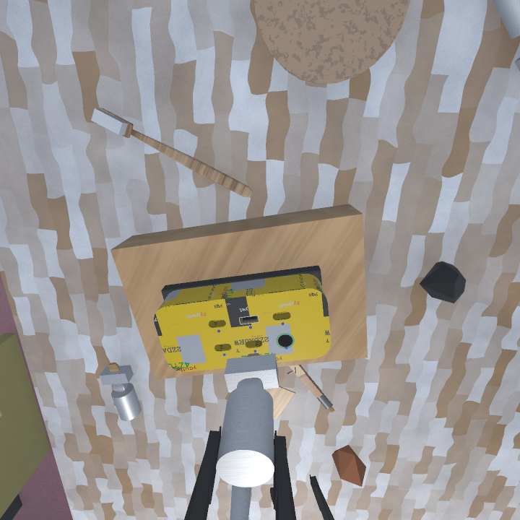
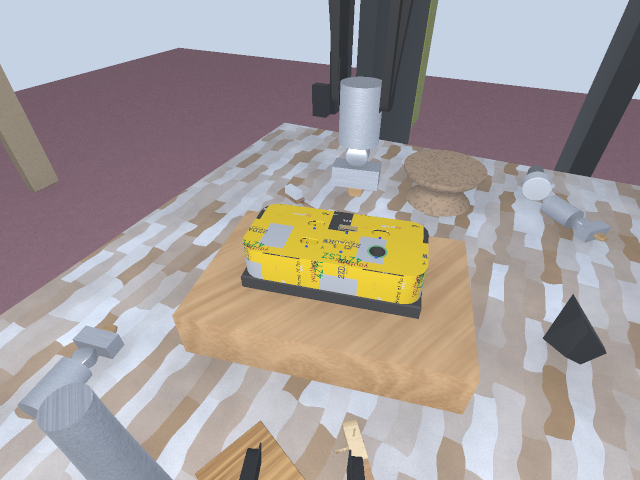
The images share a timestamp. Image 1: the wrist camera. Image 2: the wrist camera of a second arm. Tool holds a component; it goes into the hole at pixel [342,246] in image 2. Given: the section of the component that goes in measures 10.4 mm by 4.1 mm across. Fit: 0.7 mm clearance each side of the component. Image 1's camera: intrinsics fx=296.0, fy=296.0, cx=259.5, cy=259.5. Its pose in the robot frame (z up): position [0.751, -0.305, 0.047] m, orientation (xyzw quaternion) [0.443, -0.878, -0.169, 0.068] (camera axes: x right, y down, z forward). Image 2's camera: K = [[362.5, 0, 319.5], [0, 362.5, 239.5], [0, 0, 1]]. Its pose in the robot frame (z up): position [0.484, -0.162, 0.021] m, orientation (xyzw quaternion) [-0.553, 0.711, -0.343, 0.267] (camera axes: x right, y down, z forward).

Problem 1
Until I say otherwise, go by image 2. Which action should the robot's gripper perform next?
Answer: Move the component 5.7 mm to the left and 13.5 mm toward the viewer. Then slide it straight in.
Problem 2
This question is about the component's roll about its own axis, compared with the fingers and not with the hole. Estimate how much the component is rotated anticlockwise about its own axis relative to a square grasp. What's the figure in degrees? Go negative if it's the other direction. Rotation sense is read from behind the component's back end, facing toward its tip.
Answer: 13
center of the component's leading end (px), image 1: (253, 355)
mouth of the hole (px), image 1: (253, 344)
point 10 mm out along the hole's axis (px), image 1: (253, 353)
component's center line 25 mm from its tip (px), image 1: (251, 387)
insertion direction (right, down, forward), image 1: [0.03, -0.36, 0.93]
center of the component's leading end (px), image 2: (354, 195)
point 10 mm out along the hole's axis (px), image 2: (343, 233)
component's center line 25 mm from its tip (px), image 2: (357, 157)
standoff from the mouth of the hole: 29.9 mm
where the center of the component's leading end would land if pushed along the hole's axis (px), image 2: (352, 233)
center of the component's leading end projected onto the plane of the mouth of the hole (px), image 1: (255, 326)
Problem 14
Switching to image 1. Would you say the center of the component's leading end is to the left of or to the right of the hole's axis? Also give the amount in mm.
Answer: right, 0.5 mm
